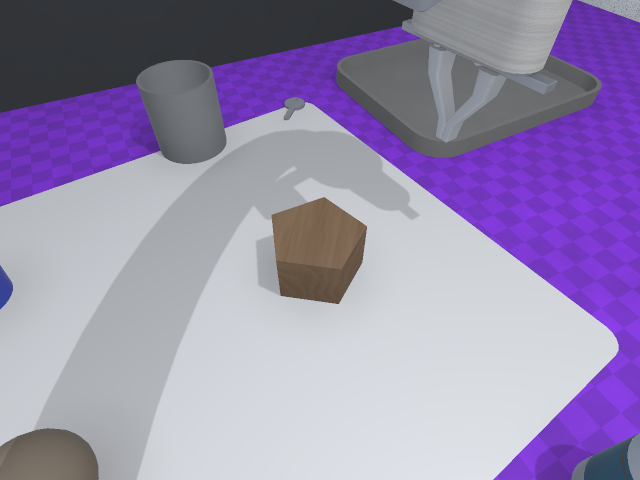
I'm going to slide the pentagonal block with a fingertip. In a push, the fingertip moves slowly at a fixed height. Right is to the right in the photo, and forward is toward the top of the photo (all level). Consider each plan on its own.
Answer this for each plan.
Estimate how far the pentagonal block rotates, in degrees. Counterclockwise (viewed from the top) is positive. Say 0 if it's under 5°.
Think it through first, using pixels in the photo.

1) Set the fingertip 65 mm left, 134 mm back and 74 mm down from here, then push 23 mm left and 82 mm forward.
Center of mass: (316, 250)
Path: (369, 336) to (334, 247)
Looking along the push, its line passes 18 mm right of the center of mass.
Pushing on the right turns it counterclockwise.
Answer: 30

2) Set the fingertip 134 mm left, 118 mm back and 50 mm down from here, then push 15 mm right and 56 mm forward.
Center of mass: (316, 250)
Path: (269, 298) to (295, 238)
Looking along the push, its line passes 16 mm left of the center of mass.
Pushing on the left turns it clockwise.
Answer: -34

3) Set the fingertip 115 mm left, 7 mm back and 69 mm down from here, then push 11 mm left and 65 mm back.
Center of mass: (316, 250)
Path: (302, 205) to (286, 261)
Looking along the push, its line passes 22 mm right of the center of mass.
Pushing on the right turns it counterclockwise.
Answer: 31
